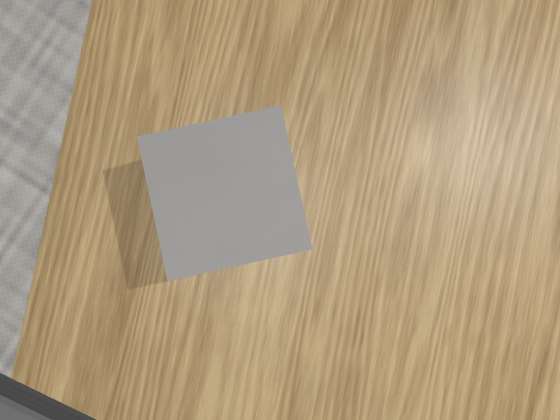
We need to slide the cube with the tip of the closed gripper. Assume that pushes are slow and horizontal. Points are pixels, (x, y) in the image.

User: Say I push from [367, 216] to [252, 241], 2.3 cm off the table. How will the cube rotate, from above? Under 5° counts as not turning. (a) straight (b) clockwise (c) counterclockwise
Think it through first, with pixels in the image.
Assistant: In the image, it goes mostly left.
The center of mass is at [228, 196].
The push's line passes below the center of mass.
Pushing left, below the center of mass, turns it clockwise.
Answer: b
